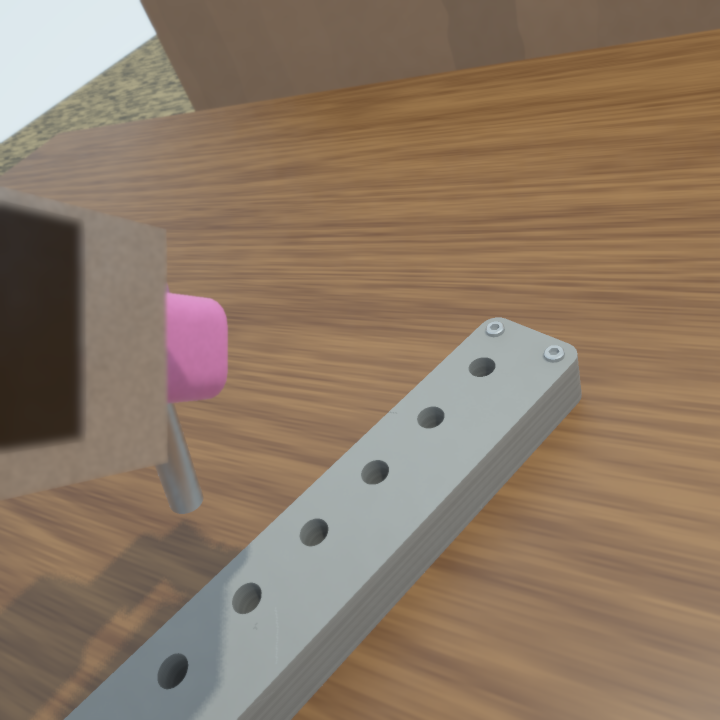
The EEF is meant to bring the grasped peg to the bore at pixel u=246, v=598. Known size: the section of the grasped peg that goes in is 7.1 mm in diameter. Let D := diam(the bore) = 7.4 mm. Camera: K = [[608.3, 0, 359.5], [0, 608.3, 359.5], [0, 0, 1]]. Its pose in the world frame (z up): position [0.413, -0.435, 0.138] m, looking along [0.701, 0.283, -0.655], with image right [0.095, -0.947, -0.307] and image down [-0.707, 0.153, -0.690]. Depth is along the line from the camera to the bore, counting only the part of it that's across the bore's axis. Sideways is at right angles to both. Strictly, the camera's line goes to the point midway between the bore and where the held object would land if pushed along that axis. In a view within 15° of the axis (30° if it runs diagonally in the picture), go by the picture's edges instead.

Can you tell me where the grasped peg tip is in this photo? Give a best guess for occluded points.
(187, 502)

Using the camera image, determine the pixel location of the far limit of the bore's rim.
(238, 588)

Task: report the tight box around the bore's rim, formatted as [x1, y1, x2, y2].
[232, 582, 261, 614]

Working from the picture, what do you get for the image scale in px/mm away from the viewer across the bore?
3.5

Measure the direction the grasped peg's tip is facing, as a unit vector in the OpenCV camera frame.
[0.06, 0.80, 0.59]

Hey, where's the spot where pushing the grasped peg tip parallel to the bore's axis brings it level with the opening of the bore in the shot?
(242, 562)

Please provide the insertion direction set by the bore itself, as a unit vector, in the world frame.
[0.00, 0.00, -1.00]

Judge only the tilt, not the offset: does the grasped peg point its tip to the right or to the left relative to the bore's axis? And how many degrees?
left, 15°

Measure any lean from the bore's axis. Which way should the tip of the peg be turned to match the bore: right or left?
Right

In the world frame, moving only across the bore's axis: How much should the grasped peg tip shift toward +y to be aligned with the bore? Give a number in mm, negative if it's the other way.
-3.5

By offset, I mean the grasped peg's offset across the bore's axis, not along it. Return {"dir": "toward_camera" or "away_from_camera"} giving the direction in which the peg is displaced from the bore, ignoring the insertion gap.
{"dir": "away_from_camera"}

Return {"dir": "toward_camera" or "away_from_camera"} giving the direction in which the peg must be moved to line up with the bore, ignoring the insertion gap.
{"dir": "toward_camera"}

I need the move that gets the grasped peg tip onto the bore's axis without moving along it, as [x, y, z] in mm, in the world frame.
[-8.9, -3.5, 0.0]
